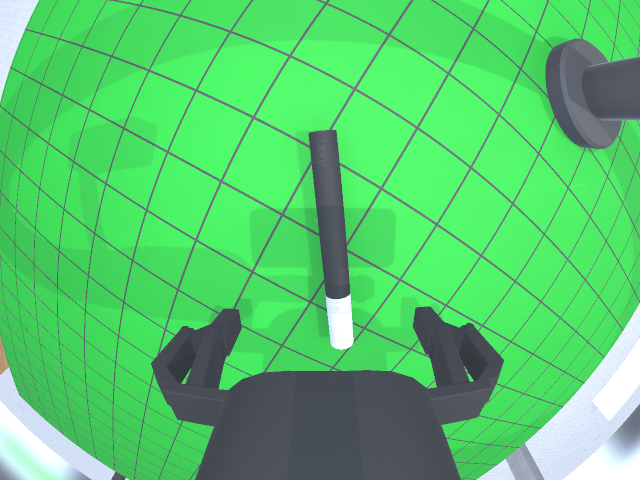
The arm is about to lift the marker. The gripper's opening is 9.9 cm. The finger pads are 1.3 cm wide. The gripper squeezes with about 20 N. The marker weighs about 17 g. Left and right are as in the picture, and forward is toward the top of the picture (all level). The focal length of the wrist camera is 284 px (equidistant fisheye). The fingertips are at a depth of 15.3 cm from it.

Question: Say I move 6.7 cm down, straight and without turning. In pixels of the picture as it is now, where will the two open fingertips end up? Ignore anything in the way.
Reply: (263, 273) and (390, 271)

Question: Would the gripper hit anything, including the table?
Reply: Yes
